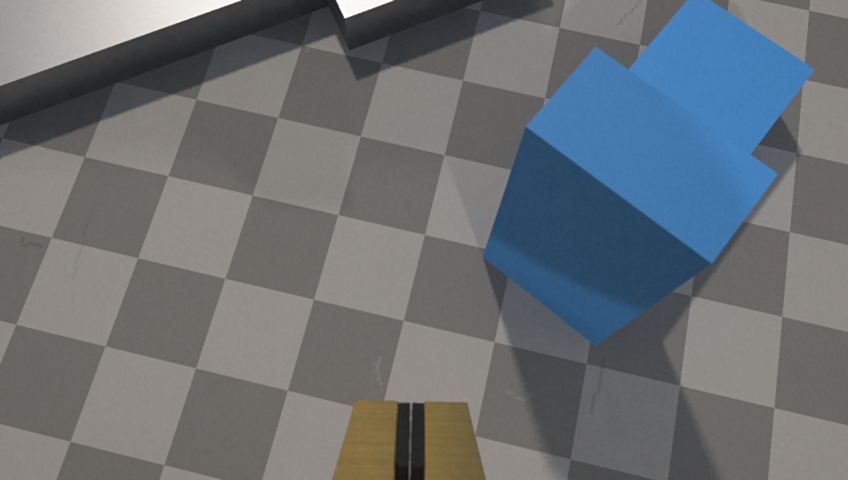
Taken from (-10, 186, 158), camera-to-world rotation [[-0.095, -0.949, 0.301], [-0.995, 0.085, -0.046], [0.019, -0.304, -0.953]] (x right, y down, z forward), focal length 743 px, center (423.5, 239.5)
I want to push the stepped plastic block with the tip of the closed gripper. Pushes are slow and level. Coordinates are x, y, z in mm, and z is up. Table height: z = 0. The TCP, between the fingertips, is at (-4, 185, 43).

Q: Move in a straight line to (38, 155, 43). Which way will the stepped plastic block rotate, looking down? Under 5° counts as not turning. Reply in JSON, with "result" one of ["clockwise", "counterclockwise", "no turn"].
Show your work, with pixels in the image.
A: The push goes from (410, 431) to (561, 161).
In the image, it goes mostly up.
The center of mass is at (634, 177). Projected to the push's height, it's at (670, 130).
The push's line passes left of the center of mass.
Pushing up, left of the center of mass, turns it clockwise.
Answer: {"result": "clockwise"}

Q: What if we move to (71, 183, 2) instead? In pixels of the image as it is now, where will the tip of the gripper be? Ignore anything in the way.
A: (390, 112)

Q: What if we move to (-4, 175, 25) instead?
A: (467, 431)

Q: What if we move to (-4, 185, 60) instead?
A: (410, 423)

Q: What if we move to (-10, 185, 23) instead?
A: (413, 476)

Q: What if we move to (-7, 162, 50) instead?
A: (572, 438)

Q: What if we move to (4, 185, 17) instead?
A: (406, 397)
